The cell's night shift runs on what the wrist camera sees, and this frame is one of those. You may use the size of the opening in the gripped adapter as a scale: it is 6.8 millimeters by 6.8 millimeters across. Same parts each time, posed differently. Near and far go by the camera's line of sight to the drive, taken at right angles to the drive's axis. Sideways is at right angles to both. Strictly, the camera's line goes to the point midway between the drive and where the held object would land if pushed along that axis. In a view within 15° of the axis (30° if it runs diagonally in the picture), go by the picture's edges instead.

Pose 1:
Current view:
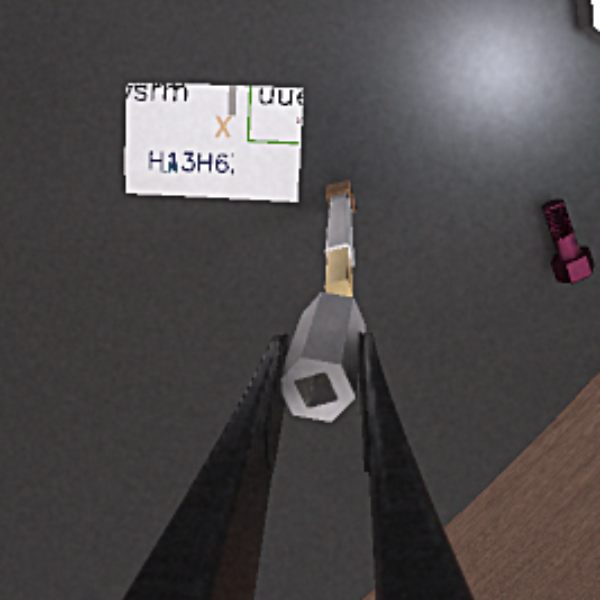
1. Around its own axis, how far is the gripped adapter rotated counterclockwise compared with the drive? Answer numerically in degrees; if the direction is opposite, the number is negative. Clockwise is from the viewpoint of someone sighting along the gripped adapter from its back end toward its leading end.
7

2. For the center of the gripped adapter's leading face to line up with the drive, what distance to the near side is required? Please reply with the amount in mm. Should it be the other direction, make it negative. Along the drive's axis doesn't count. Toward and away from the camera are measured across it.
0.4

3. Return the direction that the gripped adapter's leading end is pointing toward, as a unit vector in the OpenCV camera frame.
[0.09, -0.34, 0.94]

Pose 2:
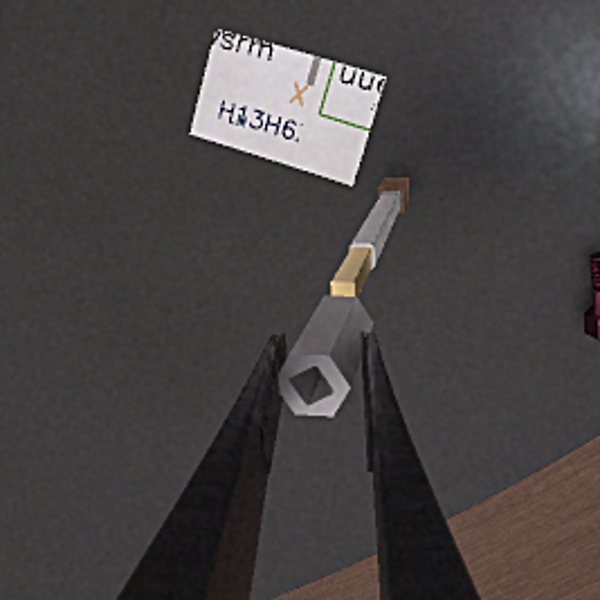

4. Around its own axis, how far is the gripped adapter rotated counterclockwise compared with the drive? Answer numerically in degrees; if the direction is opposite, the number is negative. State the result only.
31

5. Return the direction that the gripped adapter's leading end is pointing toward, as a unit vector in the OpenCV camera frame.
[0.18, -0.29, 0.94]

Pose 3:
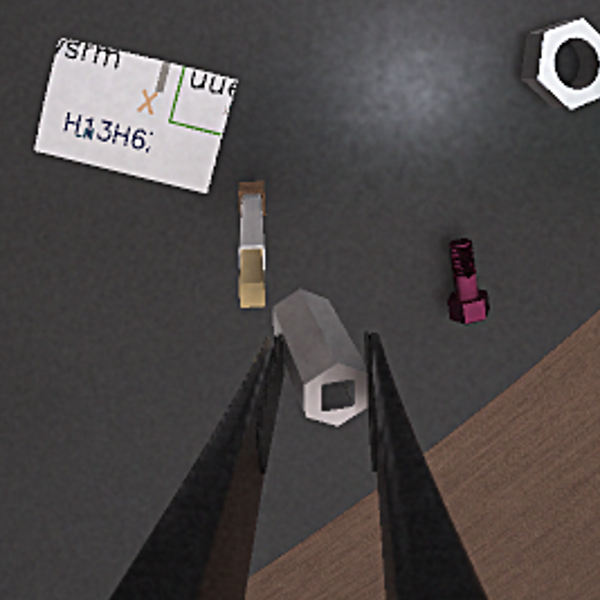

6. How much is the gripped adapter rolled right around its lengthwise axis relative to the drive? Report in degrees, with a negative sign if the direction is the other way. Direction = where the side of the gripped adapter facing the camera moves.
0

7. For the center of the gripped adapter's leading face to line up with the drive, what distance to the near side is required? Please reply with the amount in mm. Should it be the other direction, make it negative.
2.4

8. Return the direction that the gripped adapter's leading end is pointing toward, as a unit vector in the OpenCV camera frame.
[-0.28, -0.40, 0.87]

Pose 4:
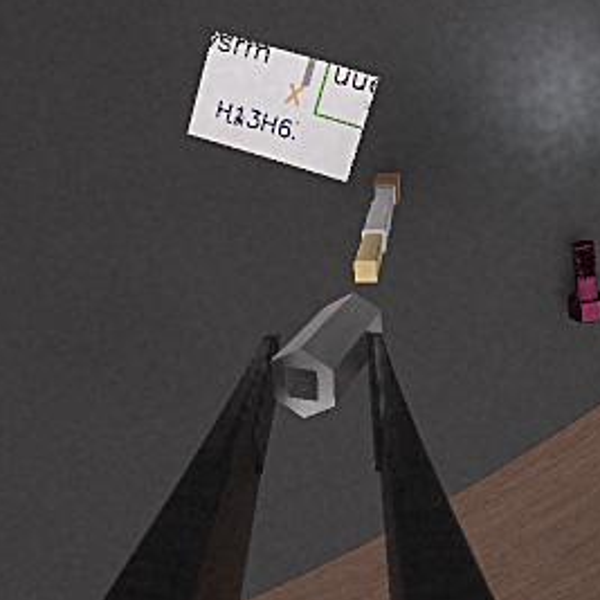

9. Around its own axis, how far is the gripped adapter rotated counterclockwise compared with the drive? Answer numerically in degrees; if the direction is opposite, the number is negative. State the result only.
0

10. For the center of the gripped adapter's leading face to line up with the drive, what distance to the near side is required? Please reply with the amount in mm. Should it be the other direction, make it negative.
1.9

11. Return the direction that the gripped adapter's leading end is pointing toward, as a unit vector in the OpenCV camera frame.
[0.34, -0.28, 0.90]

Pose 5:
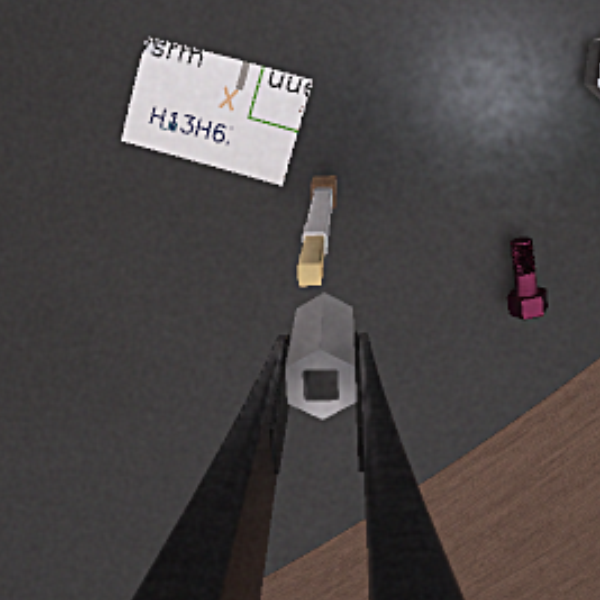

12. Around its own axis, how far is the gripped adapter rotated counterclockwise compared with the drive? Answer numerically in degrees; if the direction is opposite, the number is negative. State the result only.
0

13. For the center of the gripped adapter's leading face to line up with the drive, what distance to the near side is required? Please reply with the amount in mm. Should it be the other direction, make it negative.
1.6

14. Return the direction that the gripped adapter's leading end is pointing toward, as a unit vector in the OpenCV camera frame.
[0.00, -0.28, 0.96]

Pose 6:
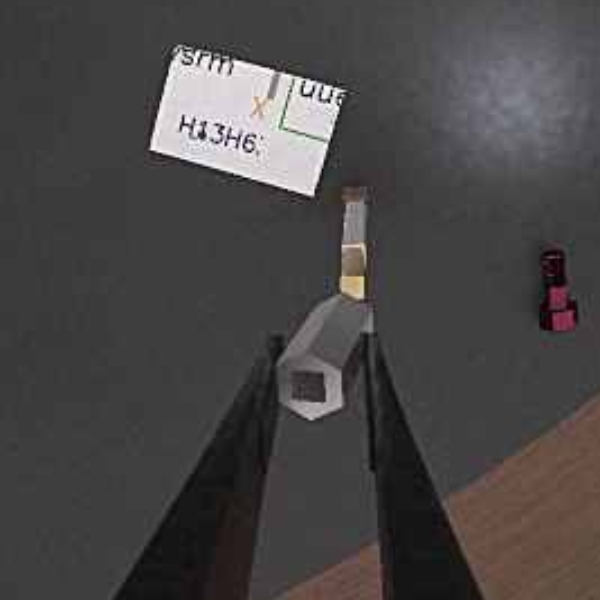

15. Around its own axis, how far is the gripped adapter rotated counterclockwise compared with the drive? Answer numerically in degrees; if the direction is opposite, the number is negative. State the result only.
0

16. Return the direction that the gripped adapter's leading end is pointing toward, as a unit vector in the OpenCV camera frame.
[0.23, -0.30, 0.93]

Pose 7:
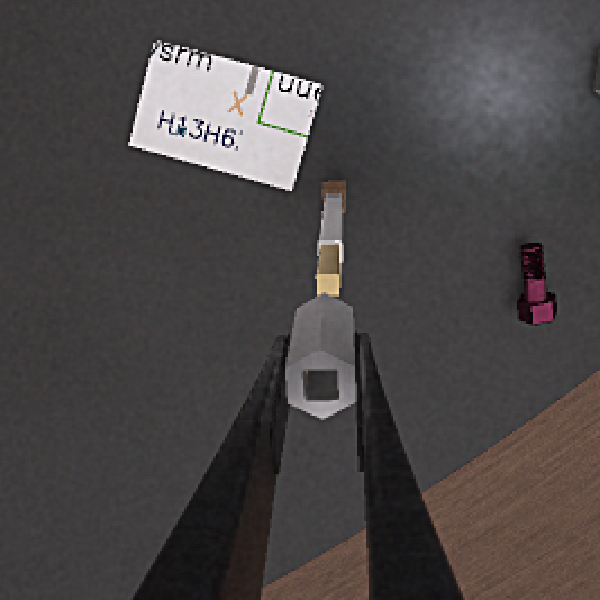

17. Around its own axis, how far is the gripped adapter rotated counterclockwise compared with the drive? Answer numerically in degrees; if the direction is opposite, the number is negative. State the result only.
0

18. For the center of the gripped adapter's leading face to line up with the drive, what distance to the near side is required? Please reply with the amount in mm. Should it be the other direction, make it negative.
0.0

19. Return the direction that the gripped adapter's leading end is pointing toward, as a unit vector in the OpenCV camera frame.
[0.00, -0.28, 0.96]

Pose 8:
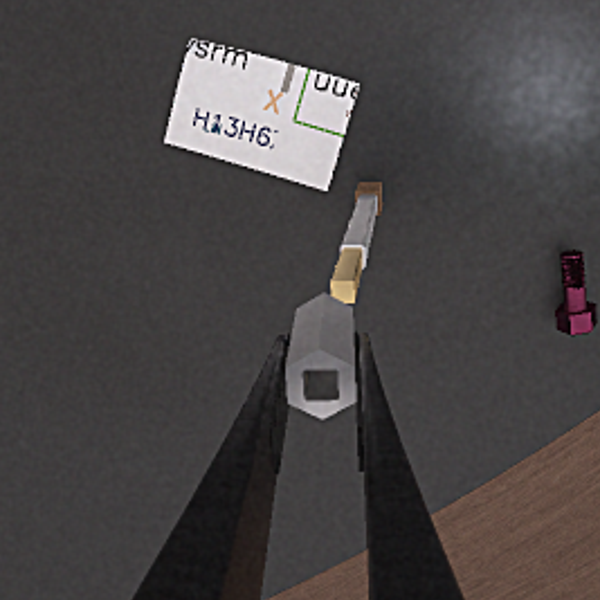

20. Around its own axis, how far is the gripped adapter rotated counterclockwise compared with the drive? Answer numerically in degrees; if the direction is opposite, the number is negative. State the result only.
0

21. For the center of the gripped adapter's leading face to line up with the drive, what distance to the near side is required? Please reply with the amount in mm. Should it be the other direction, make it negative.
0.6

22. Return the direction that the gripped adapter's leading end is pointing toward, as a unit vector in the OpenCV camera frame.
[0.00, -0.28, 0.96]
